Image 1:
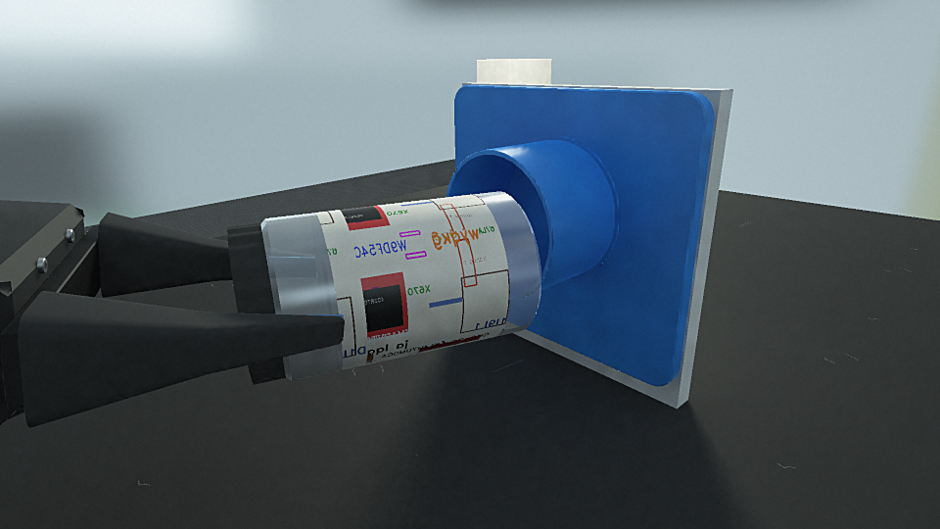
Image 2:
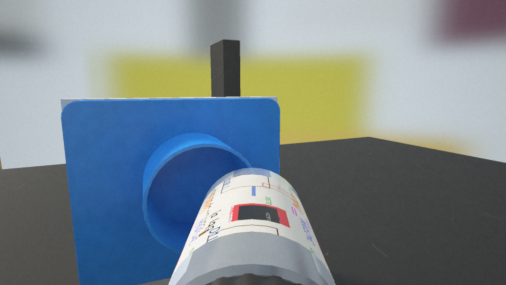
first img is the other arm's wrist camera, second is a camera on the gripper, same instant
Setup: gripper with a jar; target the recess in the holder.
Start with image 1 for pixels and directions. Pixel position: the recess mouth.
(493,227)

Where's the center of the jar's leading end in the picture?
(509,261)

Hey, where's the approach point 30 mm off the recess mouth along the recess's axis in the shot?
(449,239)

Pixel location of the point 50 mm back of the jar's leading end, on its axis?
(406,278)

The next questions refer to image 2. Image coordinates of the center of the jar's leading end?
(251,215)

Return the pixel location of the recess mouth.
(205,201)

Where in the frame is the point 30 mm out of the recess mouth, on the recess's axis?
(215,219)

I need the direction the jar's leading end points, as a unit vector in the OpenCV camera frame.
[0.00, -0.18, 0.98]

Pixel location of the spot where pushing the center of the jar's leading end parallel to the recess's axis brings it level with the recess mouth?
(243,205)

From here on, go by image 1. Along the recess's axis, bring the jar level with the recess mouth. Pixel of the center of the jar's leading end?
(533,252)

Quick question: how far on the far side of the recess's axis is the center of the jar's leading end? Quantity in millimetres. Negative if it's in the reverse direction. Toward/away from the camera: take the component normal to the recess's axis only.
-21.9

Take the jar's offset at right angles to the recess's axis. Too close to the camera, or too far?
Too close.

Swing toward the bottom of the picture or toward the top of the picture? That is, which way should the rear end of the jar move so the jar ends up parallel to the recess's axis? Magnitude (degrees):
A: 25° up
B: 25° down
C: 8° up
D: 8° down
D

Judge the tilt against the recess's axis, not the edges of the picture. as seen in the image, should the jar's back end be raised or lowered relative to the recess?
it should be lowered.

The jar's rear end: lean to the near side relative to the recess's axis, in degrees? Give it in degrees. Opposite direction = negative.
-19
